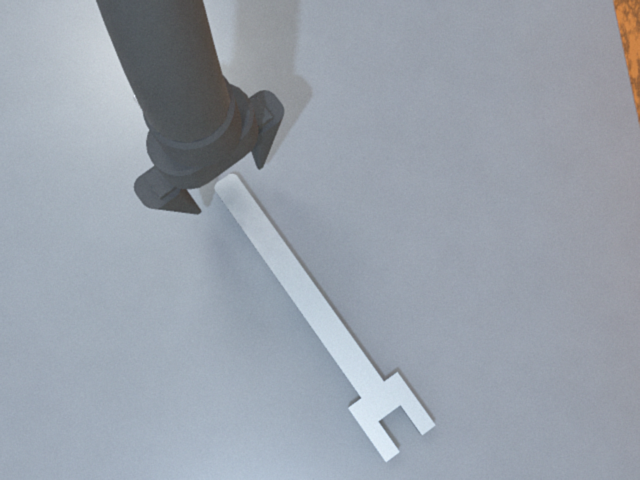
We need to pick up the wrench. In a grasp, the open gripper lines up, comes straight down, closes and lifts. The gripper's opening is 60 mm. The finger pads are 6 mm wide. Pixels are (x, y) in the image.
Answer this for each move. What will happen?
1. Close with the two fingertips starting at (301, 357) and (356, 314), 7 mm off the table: It's held firmly, and lifts cleanly.
